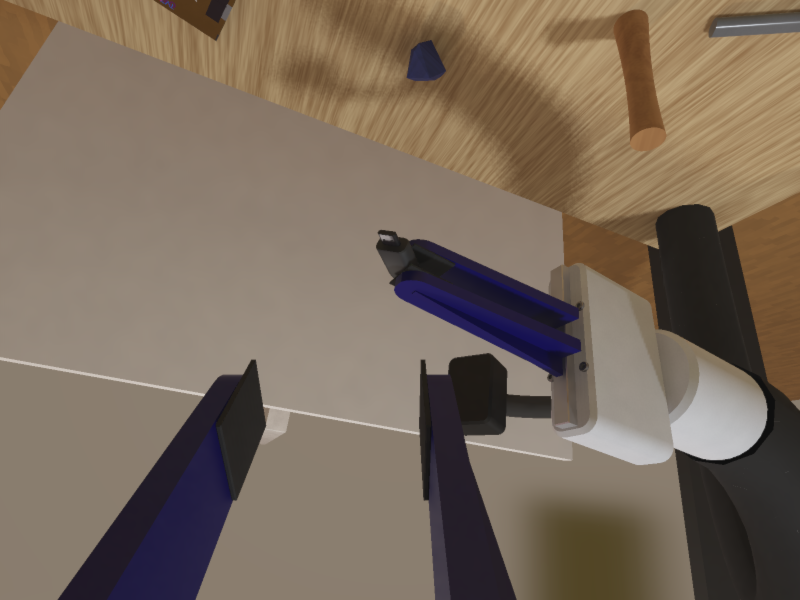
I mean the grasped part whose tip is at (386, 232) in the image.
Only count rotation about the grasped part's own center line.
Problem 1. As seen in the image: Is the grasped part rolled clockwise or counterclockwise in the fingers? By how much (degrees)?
Clockwise, 15°
